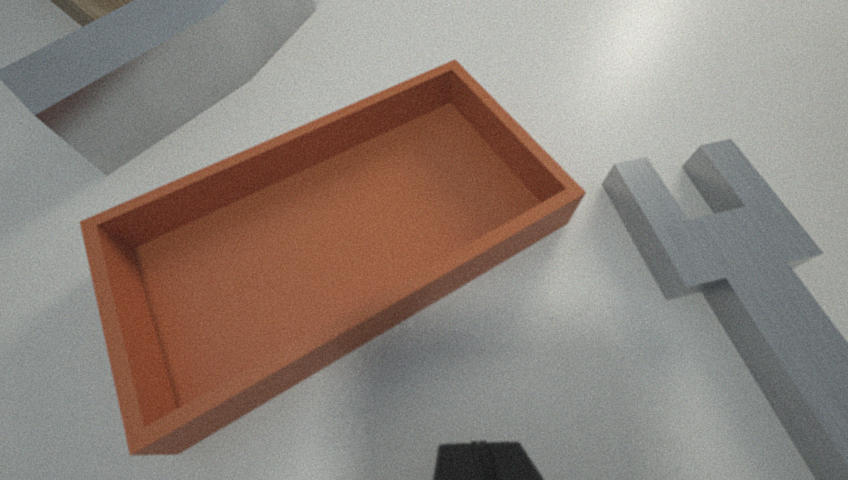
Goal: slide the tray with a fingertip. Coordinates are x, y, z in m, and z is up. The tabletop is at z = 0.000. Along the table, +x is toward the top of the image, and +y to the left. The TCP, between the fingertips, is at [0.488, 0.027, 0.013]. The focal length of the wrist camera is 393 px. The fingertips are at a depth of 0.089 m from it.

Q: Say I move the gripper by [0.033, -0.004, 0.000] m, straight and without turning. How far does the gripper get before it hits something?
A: All the way

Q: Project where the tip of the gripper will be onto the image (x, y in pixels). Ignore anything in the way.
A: [483, 313]

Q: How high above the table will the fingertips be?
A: 0.013 m

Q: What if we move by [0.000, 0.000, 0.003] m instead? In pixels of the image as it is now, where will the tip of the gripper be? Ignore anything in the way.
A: [479, 454]

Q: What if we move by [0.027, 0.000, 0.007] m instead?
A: [474, 327]

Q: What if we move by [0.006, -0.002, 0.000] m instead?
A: [483, 423]

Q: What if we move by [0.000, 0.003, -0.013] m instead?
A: [462, 453]

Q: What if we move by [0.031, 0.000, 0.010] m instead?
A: [473, 307]
